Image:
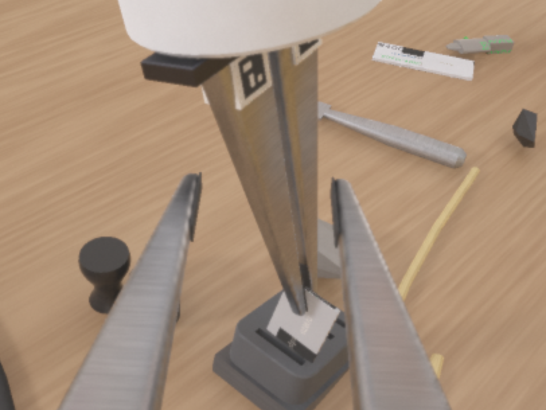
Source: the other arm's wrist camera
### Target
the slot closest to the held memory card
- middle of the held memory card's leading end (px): (289, 345)
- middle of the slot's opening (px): (280, 346)
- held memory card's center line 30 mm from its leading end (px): (313, 297)
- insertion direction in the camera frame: [-0.19, 0.84, 0.51]
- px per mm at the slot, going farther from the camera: 1.6
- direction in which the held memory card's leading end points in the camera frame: [-0.27, 0.78, 0.57]
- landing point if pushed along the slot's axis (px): (288, 348)

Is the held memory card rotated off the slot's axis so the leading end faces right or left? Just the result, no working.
left

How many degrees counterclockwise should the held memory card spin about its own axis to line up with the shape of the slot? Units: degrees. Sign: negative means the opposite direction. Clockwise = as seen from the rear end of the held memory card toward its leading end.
-4

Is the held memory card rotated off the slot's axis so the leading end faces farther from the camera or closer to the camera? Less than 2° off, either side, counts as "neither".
farther

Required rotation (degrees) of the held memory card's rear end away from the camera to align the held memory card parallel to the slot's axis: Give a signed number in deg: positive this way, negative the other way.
3
